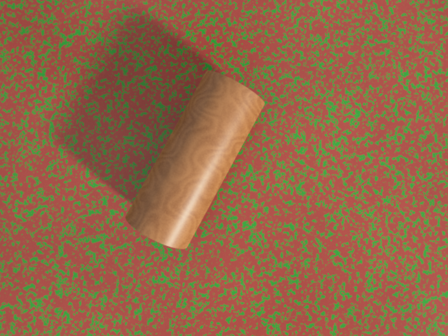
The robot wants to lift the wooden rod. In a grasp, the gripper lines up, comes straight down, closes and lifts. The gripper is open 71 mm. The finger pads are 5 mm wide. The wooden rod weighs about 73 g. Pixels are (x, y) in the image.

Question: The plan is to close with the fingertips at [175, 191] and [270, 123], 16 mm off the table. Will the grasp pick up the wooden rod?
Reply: No.
